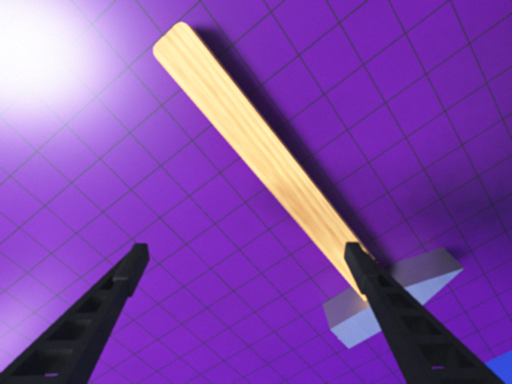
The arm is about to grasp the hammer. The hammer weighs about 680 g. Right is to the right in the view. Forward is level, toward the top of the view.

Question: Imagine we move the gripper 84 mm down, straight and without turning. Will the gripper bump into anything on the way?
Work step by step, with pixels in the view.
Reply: Path of the gripper's tip: (247, 250) to (247, 187)
Height above the table: 90 mm to 6 mm
After 70 mm, a finger hits the hammer at (324, 201).
Answer: Yes.

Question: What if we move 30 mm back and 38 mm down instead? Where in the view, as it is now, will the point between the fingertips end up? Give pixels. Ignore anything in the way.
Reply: (247, 256)

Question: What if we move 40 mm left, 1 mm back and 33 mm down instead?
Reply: (181, 221)
